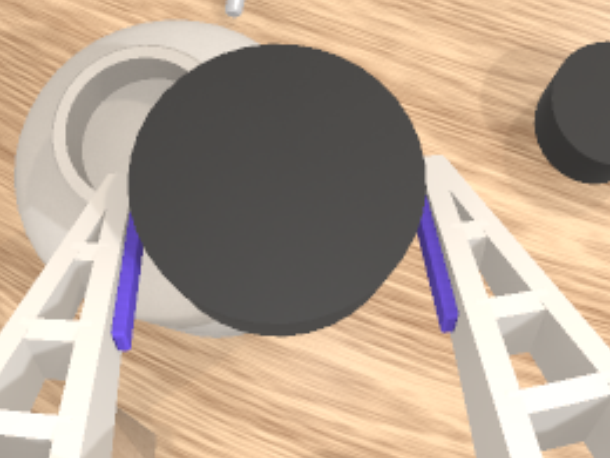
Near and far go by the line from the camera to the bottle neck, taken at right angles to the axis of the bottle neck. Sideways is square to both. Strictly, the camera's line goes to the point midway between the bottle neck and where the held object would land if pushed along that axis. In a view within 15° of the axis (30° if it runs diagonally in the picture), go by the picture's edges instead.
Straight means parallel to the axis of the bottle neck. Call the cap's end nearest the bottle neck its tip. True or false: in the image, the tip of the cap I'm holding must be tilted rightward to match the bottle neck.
True

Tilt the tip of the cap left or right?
Right

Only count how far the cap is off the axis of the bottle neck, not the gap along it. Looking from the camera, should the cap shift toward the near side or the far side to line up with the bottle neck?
Far side

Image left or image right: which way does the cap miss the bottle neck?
Image right

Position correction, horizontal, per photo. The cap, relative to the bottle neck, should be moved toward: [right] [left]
Left

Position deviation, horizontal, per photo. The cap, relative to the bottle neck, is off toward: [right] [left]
Right
